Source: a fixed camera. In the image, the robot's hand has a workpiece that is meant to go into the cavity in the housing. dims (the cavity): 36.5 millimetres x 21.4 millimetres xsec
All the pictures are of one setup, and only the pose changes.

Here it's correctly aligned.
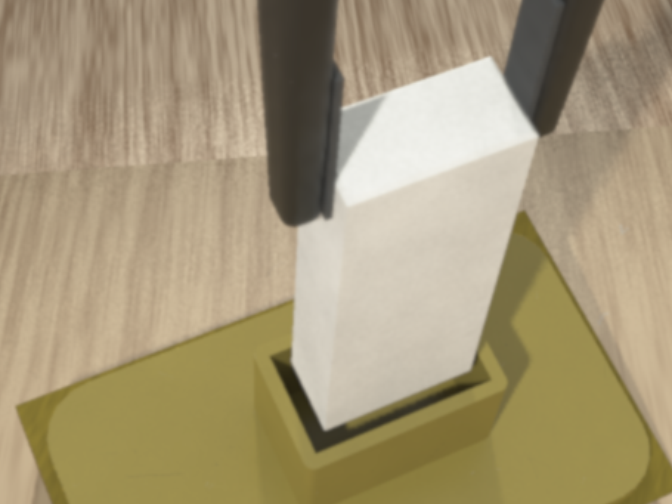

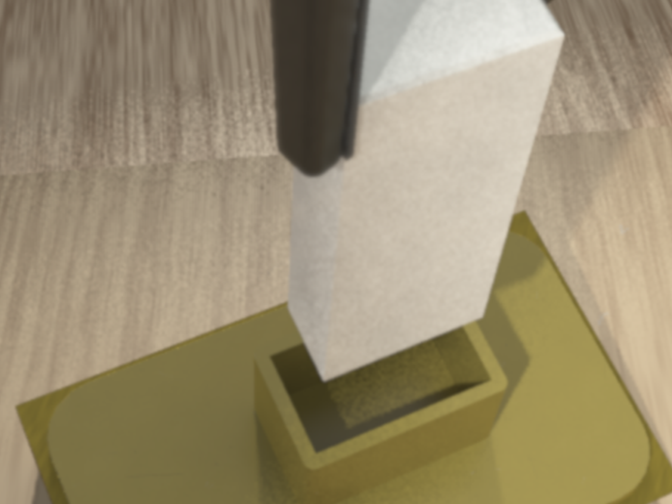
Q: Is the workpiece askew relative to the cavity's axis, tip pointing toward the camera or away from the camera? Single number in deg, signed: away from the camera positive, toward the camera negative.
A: 0

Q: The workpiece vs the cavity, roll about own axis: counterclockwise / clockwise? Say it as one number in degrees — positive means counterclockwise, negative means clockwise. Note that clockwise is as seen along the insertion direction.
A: 0

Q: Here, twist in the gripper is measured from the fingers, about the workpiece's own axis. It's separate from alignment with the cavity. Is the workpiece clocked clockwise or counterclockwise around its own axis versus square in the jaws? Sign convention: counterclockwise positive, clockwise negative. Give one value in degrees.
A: -18

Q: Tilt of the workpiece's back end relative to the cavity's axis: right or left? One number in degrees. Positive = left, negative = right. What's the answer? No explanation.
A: 0

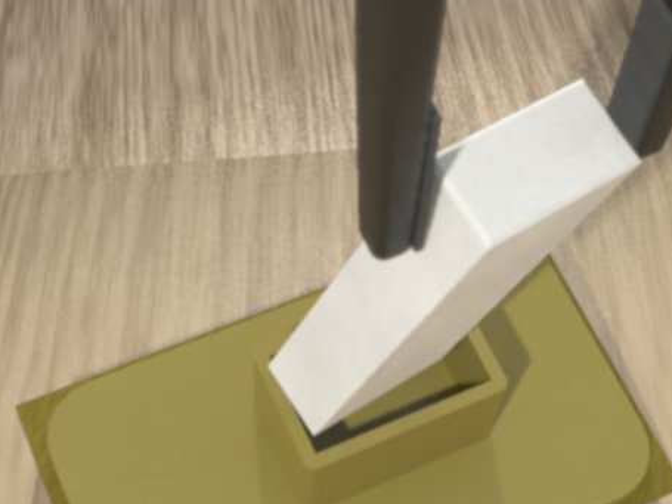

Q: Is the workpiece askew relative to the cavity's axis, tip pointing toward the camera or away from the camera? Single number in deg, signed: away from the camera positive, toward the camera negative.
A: 1

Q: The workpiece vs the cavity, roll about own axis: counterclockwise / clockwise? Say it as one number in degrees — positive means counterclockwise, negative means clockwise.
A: 11

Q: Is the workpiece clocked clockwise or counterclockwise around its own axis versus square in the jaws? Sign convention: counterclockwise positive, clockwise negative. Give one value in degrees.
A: 10

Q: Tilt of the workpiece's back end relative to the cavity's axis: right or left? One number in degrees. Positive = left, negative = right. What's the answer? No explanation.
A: -15

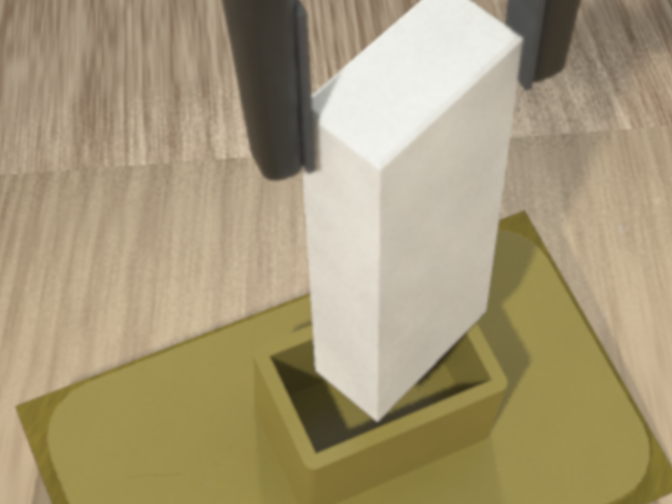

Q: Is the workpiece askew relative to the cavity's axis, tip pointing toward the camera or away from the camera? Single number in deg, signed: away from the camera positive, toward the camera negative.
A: -1

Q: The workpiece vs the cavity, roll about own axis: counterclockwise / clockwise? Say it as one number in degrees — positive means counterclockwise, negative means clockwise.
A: 23

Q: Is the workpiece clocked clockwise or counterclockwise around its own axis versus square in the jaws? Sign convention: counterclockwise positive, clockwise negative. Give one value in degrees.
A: 23

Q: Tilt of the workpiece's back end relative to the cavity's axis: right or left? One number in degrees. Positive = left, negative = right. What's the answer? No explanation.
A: 4

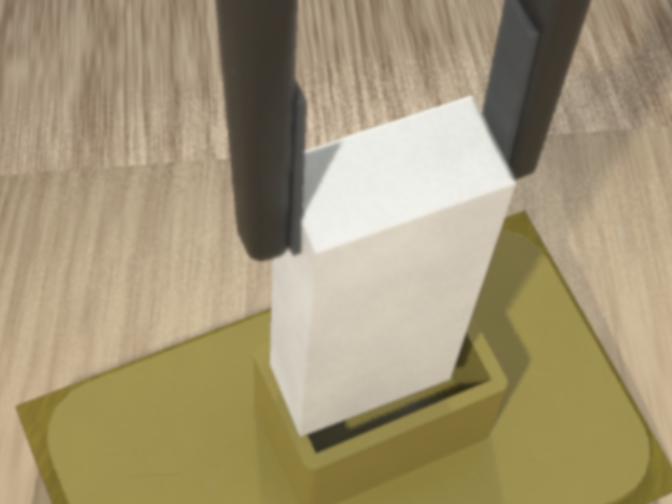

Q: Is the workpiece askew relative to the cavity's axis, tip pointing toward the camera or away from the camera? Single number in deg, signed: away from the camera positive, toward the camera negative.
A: 4

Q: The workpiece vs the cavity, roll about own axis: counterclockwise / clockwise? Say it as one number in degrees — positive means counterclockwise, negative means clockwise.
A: -2

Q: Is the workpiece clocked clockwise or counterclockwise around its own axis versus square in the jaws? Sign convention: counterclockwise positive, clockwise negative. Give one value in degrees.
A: 0

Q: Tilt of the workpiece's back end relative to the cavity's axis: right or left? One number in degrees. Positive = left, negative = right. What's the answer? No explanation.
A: -1

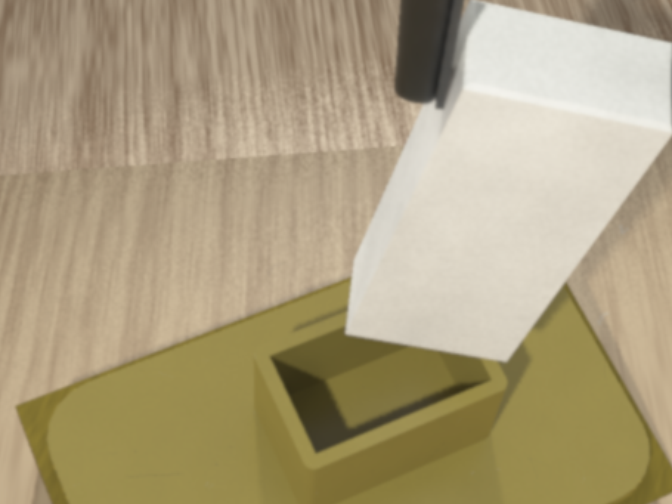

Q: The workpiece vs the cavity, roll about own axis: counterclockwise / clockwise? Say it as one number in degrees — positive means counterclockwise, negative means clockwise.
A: -30

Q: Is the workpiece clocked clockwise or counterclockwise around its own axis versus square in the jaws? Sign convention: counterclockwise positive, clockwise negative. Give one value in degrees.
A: 0

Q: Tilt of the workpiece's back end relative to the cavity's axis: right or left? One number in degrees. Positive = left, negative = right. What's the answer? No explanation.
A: -8

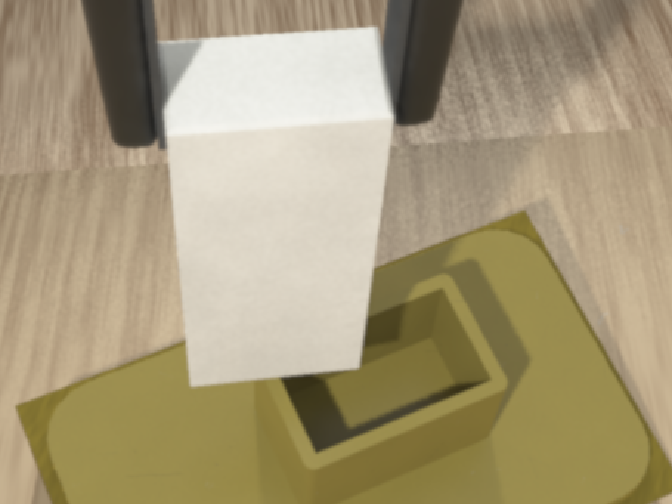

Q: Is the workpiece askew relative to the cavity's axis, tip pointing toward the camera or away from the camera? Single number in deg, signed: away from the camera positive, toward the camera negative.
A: 0

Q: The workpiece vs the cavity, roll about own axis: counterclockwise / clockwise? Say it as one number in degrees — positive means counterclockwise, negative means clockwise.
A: -17

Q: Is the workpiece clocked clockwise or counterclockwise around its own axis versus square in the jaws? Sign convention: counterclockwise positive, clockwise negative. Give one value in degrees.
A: 0

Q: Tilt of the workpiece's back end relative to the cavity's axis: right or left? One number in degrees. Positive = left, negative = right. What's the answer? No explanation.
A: 0
